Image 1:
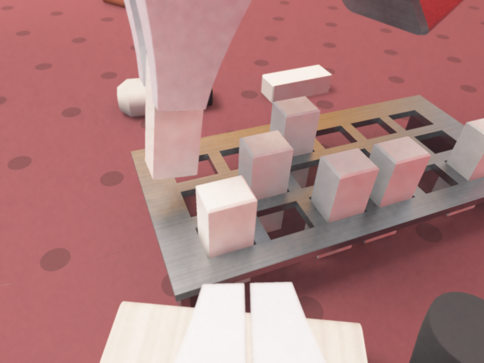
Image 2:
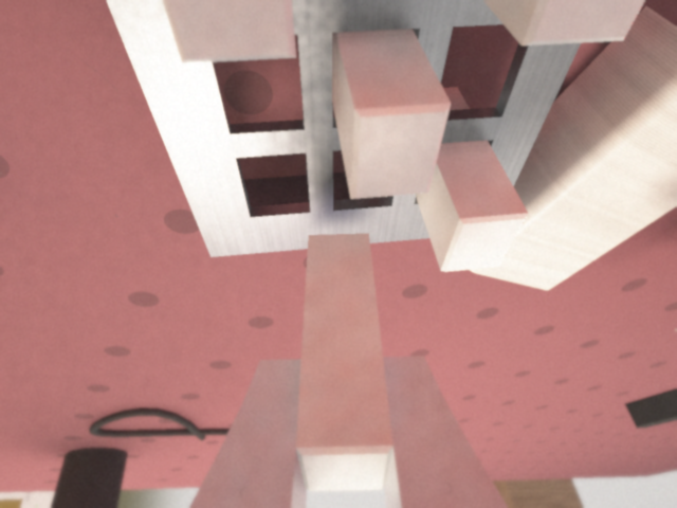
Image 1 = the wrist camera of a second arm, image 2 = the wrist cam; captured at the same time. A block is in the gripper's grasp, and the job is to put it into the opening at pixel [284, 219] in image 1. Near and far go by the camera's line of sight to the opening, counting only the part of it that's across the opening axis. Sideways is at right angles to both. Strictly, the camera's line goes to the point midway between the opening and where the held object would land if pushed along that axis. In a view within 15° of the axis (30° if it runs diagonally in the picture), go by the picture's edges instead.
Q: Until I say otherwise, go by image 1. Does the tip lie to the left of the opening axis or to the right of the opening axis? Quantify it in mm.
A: 41 mm left
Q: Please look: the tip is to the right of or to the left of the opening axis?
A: Left
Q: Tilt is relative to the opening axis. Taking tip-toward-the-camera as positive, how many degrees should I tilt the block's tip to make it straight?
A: -8 degrees
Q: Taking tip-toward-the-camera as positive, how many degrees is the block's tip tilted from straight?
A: 8 degrees
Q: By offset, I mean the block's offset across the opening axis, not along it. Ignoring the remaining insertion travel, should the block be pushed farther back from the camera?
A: No.
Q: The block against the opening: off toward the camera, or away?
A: away
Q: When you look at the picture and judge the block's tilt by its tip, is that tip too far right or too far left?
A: The tip is too far left.
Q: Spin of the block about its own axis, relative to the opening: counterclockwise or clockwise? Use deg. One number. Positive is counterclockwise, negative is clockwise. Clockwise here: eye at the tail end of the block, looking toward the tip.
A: 1
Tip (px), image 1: [170, 169]
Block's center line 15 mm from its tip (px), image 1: [172, 131]
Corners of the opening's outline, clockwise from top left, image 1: [254, 211], [296, 200], [314, 227], [270, 240]
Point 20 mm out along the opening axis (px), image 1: [291, 177]
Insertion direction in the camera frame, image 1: [-0.04, 0.75, 0.66]
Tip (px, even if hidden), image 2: [339, 258]
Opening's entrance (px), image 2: [480, 76]
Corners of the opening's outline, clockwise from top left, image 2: [452, 26], [537, 22], [502, 117], [432, 121]
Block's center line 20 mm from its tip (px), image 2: [341, 334]
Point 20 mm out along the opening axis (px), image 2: [525, 146]
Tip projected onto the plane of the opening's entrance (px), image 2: [333, 218]
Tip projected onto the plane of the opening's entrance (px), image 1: [173, 193]
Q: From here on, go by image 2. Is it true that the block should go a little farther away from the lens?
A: No
